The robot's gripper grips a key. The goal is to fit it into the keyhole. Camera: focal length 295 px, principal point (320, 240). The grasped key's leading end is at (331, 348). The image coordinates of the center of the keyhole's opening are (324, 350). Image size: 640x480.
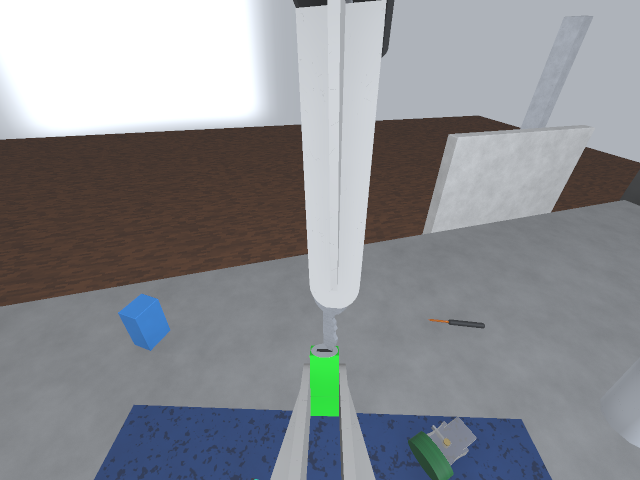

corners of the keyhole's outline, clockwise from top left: (316, 348), (332, 348), (332, 351), (316, 351)
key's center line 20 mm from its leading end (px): (330, 314)
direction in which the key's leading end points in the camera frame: [0.02, 0.95, 0.32]
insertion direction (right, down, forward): [0.01, 0.99, 0.15]
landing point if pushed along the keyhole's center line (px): (331, 350)
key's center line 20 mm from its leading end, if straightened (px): (331, 310)
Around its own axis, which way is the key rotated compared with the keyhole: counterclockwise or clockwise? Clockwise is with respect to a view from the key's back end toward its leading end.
clockwise
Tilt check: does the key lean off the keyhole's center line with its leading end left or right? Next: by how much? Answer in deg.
right, 0.3°
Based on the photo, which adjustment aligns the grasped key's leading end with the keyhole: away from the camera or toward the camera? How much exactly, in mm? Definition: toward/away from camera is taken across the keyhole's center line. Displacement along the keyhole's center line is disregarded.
away, 0.1 mm
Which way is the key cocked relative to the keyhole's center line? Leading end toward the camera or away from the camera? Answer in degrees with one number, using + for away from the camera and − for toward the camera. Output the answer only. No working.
9.6
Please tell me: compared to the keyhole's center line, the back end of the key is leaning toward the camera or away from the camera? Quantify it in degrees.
toward, 9.6°
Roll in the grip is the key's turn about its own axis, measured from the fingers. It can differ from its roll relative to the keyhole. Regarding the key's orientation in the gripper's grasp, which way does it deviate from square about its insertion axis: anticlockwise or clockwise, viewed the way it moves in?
Clockwise
